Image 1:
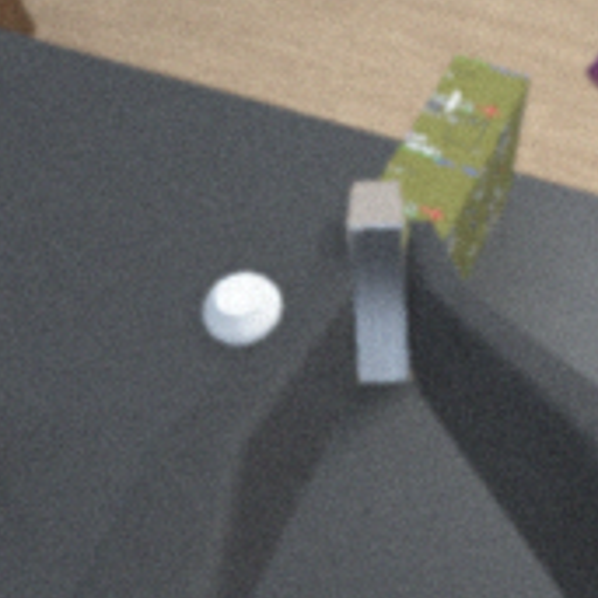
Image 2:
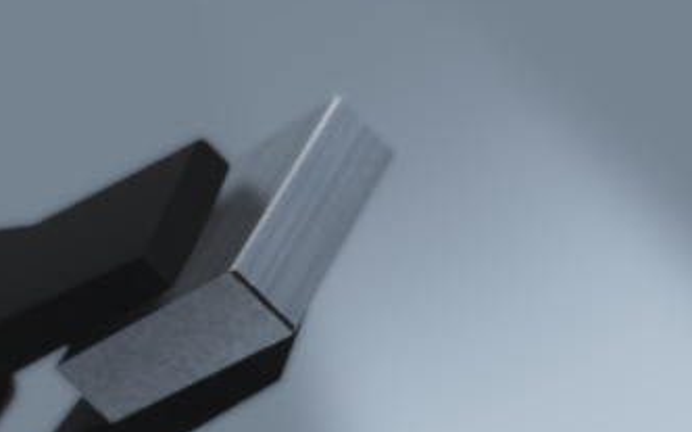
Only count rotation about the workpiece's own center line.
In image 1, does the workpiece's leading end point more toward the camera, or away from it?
Away
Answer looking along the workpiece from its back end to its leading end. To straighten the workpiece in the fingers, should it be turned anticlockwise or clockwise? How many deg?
4 degrees clockwise
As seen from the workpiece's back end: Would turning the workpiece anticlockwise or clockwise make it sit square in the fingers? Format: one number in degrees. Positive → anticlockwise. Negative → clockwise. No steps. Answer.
-4
